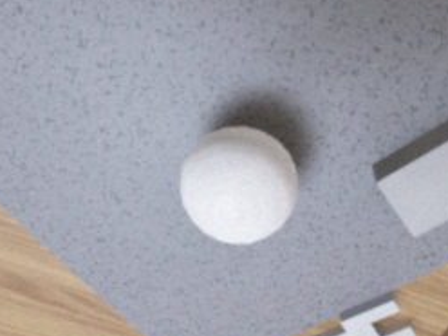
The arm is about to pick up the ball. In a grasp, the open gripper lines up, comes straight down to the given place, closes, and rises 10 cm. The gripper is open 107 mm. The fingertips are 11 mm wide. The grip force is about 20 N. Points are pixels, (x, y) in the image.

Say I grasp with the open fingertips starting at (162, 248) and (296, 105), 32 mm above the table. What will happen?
It's held firmly, and lifts cleanly.
